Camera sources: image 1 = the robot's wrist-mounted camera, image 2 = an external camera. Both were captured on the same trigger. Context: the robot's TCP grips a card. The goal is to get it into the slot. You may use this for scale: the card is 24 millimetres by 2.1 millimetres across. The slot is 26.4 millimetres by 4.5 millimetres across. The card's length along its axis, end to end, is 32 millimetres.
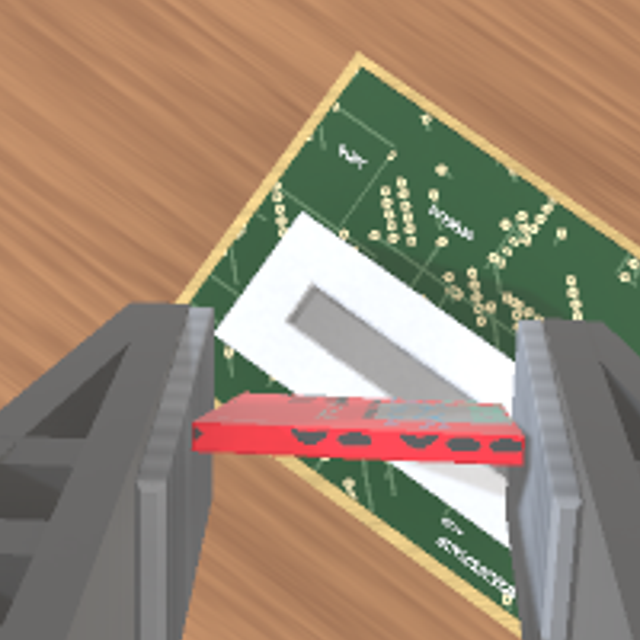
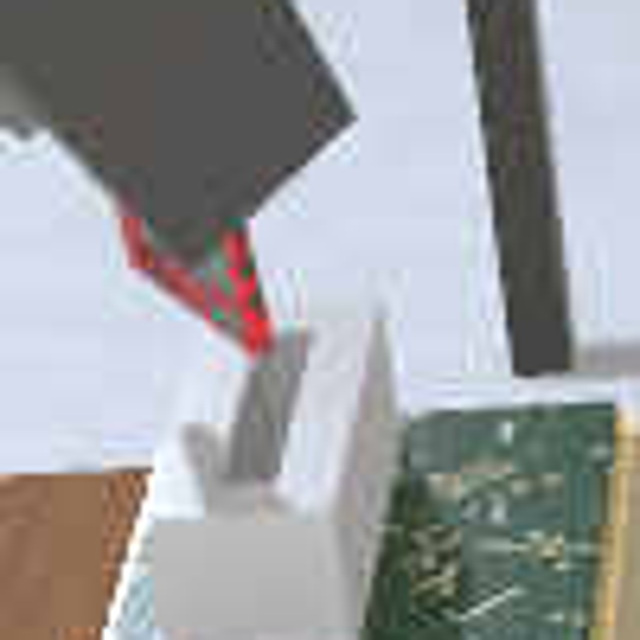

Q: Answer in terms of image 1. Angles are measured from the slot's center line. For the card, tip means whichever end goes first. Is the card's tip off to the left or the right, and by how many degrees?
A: The right, 3°
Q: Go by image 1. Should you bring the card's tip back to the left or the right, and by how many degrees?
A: The left, 3°
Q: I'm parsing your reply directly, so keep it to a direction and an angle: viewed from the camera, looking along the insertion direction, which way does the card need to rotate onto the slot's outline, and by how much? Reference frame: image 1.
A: clockwise 33°
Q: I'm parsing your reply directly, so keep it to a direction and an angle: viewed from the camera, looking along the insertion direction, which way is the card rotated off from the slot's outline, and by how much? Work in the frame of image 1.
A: counterclockwise 33°
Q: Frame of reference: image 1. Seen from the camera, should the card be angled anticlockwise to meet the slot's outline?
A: No
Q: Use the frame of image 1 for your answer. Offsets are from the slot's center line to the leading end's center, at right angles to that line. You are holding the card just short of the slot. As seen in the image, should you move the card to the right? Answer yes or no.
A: Yes
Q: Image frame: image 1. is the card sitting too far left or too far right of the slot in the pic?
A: too far left
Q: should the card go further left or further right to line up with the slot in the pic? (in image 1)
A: further right
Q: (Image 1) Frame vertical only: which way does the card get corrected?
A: Toward the top
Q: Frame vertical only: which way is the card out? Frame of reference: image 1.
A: Toward the bottom
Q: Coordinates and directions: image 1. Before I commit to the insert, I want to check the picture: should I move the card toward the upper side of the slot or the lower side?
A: Move it toward the upper side in the picture.
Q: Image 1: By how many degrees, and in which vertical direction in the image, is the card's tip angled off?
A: 4° up
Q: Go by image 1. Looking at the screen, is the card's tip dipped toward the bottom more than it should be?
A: No
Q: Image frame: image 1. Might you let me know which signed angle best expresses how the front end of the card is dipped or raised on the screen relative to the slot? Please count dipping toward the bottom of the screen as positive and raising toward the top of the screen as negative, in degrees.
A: -4°
